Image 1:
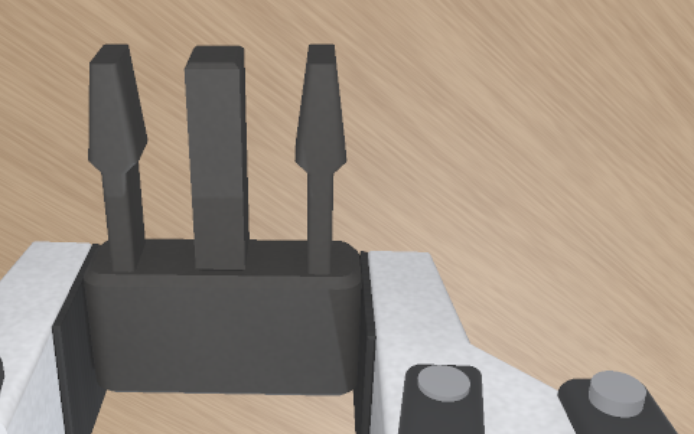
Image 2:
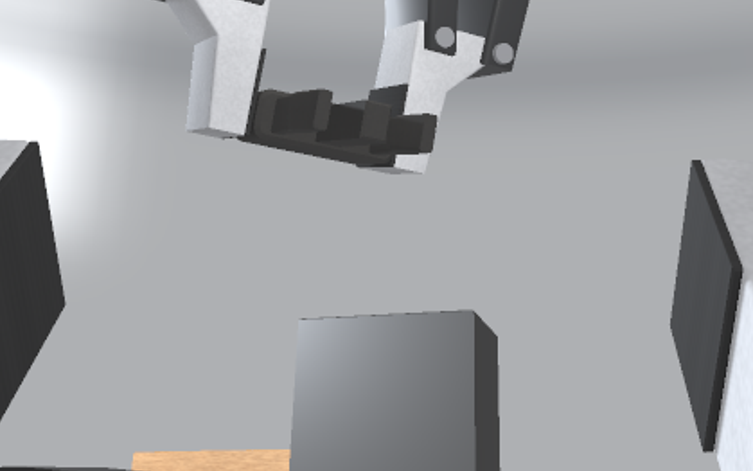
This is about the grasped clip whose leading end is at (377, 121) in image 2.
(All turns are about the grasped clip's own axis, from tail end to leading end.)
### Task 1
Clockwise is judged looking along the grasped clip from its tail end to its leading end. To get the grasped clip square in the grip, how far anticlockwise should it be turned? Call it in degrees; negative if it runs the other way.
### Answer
0

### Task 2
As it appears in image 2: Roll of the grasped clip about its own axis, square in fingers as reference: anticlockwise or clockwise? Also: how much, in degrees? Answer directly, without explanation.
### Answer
0°

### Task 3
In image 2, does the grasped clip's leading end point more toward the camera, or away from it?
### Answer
toward
